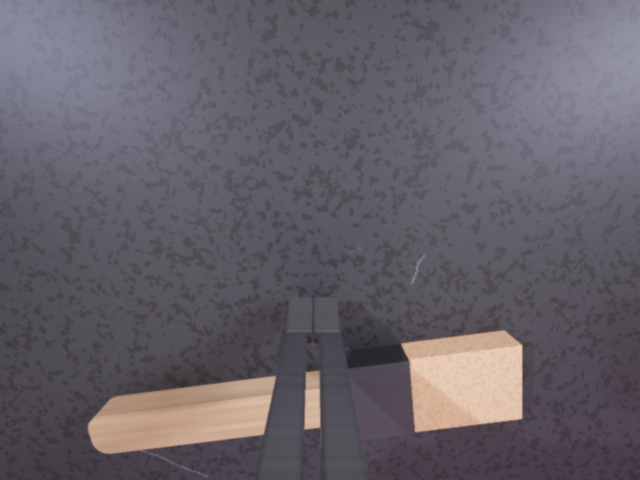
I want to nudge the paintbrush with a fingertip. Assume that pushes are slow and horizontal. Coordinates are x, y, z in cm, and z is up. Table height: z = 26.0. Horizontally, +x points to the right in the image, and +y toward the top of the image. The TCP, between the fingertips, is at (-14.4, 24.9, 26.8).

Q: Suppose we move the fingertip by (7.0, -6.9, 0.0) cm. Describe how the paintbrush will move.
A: It slides, and turns clockwise by about 25° (seen from above).
